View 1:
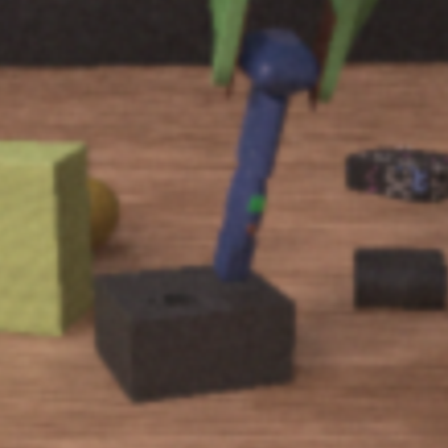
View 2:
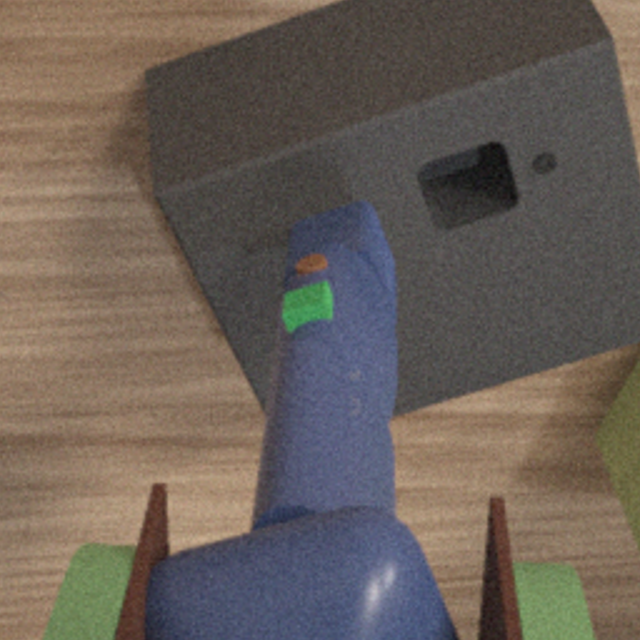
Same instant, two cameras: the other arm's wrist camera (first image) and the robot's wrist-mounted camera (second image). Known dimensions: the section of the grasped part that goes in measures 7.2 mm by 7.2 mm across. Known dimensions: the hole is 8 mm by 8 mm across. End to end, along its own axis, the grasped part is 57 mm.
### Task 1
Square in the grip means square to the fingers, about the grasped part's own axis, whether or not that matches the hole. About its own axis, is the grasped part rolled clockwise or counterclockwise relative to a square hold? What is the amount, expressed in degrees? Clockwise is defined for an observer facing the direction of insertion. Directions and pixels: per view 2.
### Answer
Counterclockwise, 21°
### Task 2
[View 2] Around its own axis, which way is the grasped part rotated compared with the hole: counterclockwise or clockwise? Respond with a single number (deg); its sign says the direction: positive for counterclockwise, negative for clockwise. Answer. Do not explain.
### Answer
+2
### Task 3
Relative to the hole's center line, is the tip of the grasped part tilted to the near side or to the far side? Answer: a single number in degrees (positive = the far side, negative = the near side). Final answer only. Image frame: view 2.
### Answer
+15
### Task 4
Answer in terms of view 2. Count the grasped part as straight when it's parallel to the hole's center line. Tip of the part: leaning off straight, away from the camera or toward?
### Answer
Away
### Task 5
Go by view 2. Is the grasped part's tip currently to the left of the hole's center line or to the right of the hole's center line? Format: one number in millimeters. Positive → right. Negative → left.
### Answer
-11.4
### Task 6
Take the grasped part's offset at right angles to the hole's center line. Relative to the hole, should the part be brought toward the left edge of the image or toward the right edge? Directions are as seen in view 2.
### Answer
It should be brought toward the right edge.
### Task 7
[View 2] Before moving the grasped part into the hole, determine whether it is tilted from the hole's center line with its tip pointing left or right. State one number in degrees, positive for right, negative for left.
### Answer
+6
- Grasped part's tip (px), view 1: (229, 275)
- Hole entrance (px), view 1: (179, 299)
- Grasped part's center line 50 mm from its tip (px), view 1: (274, 69)
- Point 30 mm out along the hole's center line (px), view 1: (178, 172)
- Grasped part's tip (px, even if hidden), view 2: (343, 240)
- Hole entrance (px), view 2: (468, 187)
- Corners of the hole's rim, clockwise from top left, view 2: (413, 167), (503, 137), (522, 206), (435, 234)
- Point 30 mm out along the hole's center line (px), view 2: (559, 437)
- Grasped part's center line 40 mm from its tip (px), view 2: (327, 537)
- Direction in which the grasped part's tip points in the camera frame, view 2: [0.09, -0.46, 0.89]
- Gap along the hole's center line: 5.6 mm
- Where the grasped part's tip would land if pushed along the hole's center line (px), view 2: (334, 200)
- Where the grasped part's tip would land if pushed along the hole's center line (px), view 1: (229, 298)
